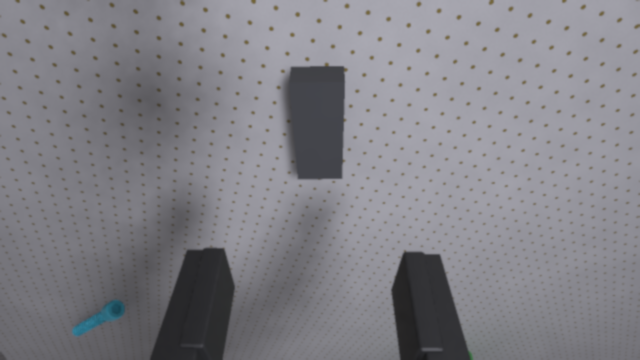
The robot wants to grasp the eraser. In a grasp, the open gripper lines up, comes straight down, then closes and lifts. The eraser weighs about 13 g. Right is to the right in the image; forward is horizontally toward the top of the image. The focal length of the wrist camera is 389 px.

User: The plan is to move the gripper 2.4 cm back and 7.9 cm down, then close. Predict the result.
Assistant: It's held firmly, and lifts cleanly.
